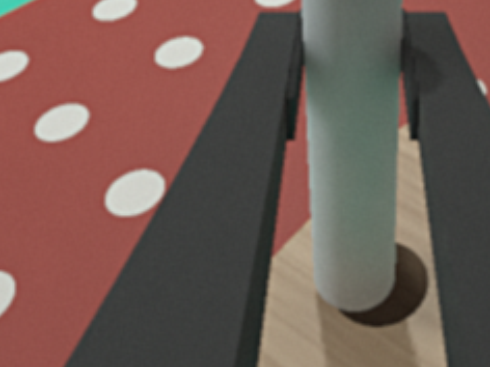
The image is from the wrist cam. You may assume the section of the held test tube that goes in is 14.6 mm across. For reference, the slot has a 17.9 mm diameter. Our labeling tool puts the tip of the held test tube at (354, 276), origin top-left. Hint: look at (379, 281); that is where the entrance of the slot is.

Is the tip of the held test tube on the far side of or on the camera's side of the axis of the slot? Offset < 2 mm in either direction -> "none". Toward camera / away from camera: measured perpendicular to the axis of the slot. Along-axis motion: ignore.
none
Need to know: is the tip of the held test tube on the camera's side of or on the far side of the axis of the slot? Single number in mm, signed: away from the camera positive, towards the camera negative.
+1
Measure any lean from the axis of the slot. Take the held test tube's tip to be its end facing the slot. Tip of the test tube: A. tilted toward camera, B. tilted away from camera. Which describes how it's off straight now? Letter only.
B
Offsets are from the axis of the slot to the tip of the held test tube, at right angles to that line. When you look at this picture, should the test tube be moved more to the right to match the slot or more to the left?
right
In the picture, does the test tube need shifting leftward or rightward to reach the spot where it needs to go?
It needs shifting rightward.
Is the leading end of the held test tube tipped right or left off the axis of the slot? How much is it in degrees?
Left, 5°
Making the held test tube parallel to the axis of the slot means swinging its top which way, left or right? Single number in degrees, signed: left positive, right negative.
+5
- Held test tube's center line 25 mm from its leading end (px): (353, 179)
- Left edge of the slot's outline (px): (330, 289)
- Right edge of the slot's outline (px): (427, 273)
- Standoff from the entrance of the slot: 1 mm
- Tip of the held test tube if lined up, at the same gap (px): (378, 278)
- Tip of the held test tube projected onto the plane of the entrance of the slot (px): (354, 279)
